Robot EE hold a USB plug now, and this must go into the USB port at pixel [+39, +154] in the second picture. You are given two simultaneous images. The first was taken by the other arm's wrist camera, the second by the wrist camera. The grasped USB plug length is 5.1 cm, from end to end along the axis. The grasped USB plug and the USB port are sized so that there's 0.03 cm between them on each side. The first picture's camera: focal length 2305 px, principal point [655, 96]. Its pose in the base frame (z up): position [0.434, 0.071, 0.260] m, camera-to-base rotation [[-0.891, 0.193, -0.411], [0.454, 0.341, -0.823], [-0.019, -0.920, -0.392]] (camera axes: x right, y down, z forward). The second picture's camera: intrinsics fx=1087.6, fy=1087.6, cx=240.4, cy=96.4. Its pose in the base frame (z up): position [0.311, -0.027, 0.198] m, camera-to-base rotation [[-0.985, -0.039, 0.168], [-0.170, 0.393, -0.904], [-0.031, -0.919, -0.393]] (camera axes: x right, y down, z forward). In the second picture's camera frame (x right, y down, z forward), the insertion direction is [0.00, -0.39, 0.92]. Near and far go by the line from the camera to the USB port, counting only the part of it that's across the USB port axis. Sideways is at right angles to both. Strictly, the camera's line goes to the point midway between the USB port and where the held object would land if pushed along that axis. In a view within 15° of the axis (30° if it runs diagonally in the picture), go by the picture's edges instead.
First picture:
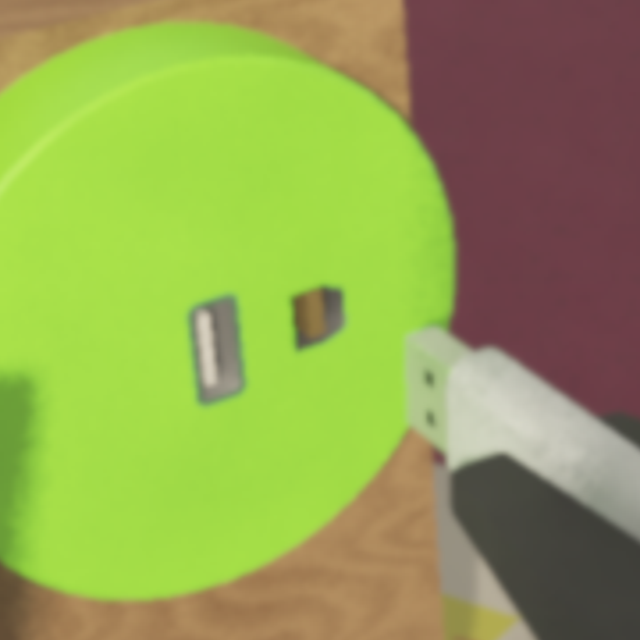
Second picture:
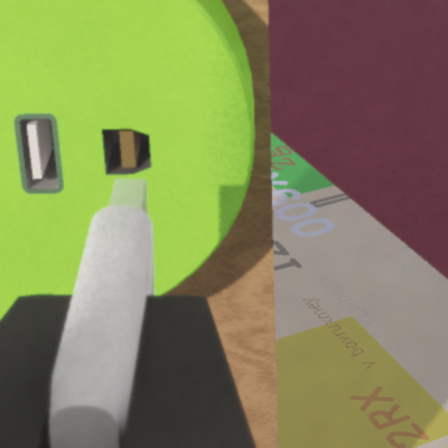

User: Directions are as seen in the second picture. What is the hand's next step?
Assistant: Turn the USB plug 2° counterclockwise, as seen from its tail end. Shift the USB plug 16.0 mm left and 5.2 mm farther from the camera. Then slide it straight in.
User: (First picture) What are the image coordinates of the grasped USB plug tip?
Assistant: [421, 374]
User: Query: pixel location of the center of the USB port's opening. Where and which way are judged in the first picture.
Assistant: [217, 350]
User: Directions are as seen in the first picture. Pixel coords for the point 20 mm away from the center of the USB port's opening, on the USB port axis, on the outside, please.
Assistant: [295, 416]
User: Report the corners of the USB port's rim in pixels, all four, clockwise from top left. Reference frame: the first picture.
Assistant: [193, 311], [231, 298], [240, 388], [203, 401]
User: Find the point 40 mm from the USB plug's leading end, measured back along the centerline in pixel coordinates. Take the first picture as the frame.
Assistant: [616, 520]
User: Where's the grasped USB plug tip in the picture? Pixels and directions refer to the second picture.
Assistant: [132, 215]
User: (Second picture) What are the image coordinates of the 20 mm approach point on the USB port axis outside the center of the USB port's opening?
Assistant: [15, 215]
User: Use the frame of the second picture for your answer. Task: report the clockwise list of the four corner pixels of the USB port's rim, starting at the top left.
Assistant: [19, 119], [51, 118], [58, 188], [27, 189]
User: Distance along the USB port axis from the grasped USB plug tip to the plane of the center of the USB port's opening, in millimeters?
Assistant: 20.2 mm
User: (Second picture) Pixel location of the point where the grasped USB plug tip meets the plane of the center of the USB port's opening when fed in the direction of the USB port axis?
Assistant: [143, 153]
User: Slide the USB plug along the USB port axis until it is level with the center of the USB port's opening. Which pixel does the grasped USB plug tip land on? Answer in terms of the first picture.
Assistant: [337, 311]
